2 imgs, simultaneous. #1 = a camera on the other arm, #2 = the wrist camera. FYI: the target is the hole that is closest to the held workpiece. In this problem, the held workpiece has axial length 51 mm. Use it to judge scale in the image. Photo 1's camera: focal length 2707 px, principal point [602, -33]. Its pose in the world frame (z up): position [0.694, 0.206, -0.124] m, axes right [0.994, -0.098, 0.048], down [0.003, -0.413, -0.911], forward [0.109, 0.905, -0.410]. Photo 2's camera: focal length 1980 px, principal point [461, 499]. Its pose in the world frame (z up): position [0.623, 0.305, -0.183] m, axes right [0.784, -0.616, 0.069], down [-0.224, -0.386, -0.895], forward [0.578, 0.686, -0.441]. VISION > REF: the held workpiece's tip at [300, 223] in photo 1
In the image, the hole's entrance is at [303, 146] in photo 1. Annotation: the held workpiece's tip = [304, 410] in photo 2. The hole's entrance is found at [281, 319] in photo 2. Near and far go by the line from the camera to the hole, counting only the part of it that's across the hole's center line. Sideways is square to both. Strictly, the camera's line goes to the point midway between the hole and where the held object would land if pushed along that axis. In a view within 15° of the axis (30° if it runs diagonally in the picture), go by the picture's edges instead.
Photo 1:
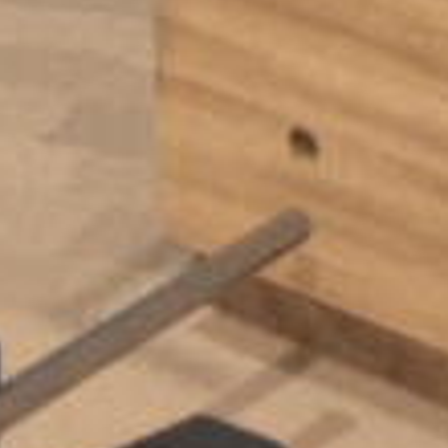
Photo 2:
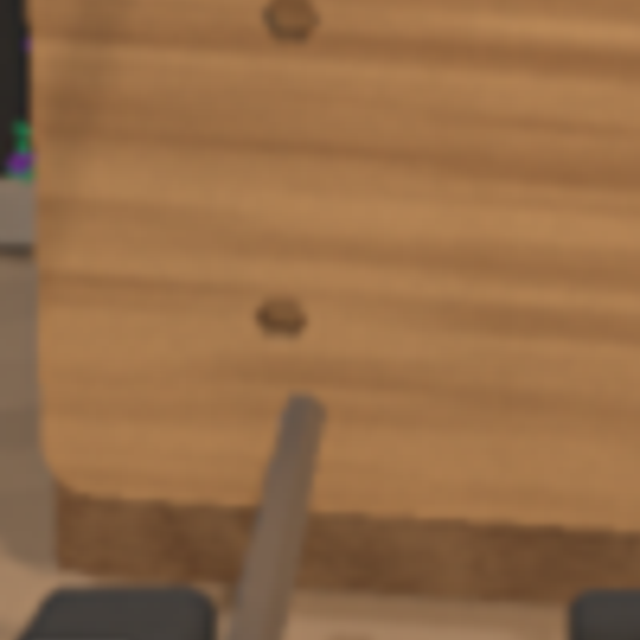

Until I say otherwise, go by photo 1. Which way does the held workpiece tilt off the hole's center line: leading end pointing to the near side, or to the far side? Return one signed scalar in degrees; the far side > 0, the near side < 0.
0
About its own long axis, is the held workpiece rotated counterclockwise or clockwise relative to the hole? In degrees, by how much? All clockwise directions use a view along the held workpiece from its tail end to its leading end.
Hard to tell from this view: somewhere between 1° counterclockwise and 35° counterclockwise. I'd look again from closer, or from another side.
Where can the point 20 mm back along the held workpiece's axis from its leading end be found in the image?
[138, 323]
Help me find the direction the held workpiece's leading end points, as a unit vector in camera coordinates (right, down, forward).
[0.55, -0.32, 0.77]
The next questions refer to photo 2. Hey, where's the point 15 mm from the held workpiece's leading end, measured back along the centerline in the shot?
[283, 509]
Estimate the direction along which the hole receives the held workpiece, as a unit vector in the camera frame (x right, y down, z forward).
[0.01, -0.44, 0.90]
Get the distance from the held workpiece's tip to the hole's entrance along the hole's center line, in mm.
2.8
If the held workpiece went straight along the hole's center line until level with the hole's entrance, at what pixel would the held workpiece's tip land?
[307, 394]
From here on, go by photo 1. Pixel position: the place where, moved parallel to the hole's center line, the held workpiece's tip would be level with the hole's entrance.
[321, 209]
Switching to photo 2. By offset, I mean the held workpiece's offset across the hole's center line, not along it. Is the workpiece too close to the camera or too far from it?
Too far
